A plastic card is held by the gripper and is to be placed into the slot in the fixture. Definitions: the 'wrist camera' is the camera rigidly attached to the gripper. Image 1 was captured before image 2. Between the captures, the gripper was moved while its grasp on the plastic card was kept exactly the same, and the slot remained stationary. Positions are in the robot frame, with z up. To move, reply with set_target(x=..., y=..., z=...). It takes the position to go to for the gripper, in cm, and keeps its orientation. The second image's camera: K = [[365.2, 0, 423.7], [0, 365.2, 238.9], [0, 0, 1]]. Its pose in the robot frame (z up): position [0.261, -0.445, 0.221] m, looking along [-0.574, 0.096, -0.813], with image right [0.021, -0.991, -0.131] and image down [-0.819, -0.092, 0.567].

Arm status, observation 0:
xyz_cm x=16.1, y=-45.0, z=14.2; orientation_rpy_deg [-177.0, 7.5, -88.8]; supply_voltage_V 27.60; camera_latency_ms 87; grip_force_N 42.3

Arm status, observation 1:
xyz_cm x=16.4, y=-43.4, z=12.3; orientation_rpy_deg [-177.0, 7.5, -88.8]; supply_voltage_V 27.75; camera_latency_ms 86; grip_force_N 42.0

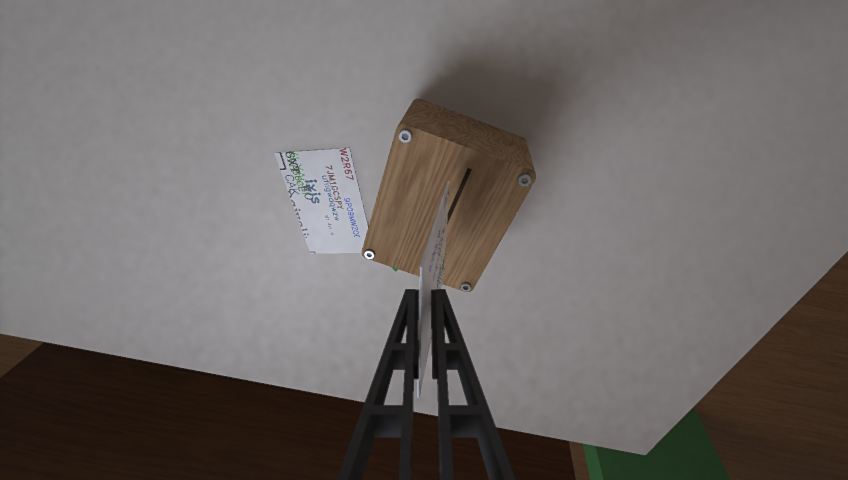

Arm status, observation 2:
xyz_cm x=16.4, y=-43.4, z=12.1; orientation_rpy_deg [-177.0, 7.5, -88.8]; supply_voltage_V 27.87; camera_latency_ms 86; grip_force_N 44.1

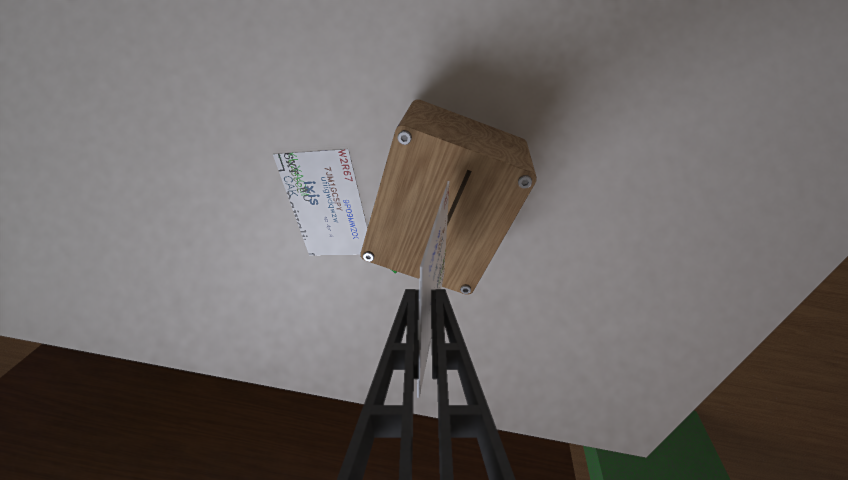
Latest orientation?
[-177.0, 7.5, -88.8]

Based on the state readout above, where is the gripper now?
x=16.4, y=-43.4, z=12.1
